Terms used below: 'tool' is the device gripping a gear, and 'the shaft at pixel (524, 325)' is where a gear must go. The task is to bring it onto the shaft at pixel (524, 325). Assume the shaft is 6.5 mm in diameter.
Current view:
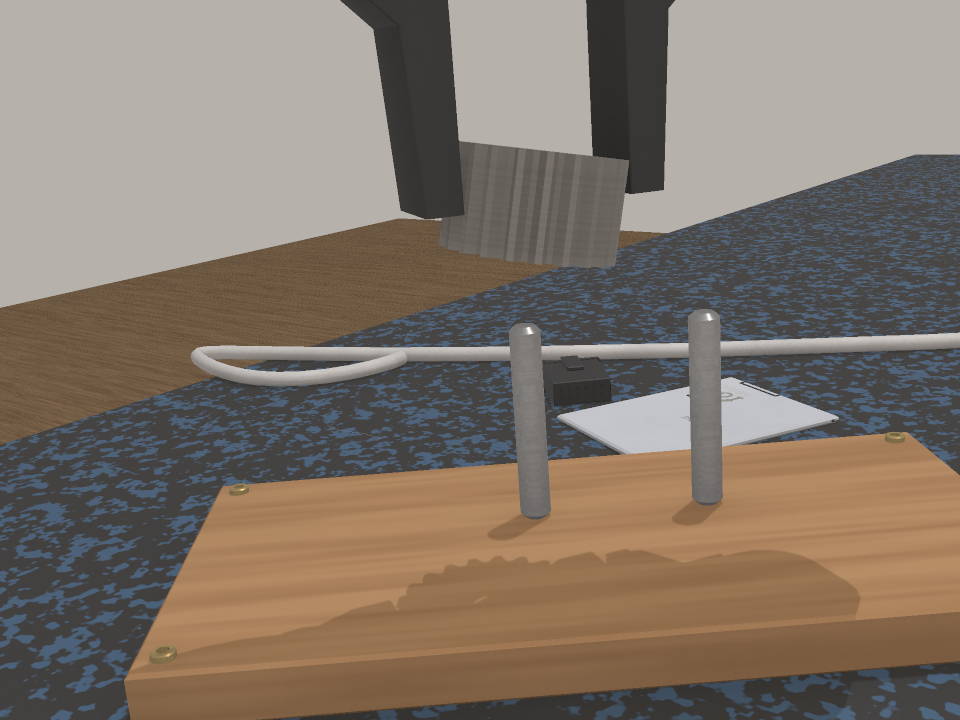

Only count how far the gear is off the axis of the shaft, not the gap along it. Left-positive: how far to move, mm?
1.4 mm

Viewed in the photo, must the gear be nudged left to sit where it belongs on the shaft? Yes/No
Yes

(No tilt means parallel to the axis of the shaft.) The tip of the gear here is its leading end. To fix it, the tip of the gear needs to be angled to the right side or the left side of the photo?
It needs to be angled to the right side.

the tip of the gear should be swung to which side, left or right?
right

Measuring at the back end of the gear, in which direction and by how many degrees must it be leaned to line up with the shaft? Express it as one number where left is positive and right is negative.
+10°

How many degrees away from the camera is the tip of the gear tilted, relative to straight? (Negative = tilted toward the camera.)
-5°

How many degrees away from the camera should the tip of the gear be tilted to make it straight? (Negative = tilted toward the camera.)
5°

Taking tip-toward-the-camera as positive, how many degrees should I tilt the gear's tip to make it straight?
-5 degrees

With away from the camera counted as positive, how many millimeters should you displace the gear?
22.3 mm

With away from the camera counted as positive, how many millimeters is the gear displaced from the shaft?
-22.3 mm

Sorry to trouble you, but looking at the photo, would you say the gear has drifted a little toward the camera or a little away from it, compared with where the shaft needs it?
toward
